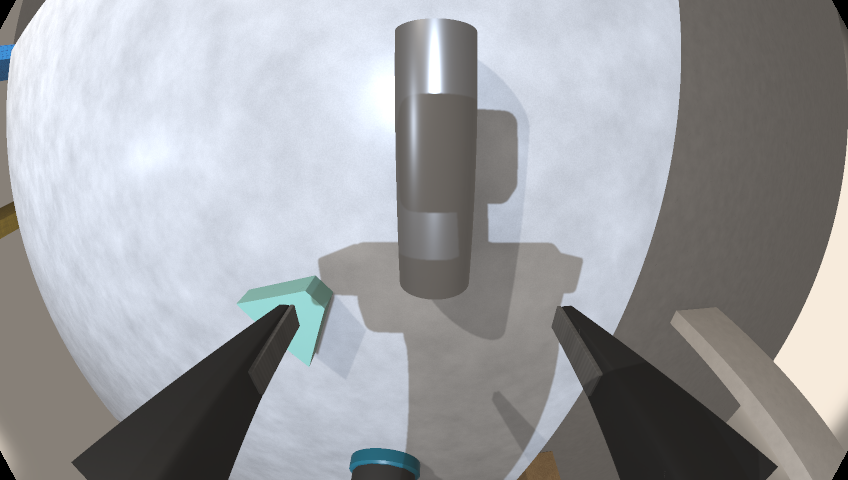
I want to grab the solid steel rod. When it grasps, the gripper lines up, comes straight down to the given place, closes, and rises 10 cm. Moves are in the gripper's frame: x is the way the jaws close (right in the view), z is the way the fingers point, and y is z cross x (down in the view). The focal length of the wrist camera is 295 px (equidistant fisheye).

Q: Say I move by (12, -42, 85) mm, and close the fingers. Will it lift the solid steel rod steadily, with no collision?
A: Yes
